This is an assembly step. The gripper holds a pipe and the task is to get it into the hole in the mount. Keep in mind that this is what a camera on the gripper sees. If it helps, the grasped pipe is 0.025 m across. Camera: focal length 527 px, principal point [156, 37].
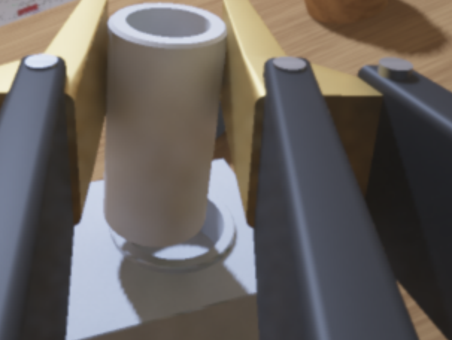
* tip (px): [154, 208]
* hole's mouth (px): [172, 219]
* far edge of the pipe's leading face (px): [156, 177]
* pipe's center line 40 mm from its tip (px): [165, 59]
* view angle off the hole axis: 49.4°
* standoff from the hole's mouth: 9.4 mm
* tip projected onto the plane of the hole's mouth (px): [153, 239]
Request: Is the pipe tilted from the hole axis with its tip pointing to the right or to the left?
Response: left
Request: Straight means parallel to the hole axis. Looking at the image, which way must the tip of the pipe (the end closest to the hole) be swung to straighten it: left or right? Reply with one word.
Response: right
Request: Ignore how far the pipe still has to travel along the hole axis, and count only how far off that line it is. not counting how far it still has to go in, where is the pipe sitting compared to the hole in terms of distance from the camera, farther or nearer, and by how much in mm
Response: nearer, 7.4 mm
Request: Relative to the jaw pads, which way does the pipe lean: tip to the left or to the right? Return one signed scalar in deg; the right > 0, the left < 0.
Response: -3.4
